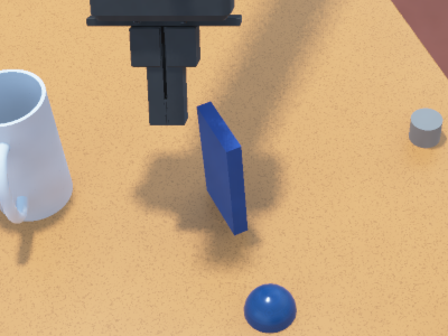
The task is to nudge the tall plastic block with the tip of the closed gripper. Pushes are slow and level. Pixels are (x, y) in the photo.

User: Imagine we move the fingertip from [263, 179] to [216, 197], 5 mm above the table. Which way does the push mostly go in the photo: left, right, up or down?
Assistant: left

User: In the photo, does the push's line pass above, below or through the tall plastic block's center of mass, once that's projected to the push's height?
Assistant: Above it

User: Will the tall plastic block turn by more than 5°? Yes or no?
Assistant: Yes
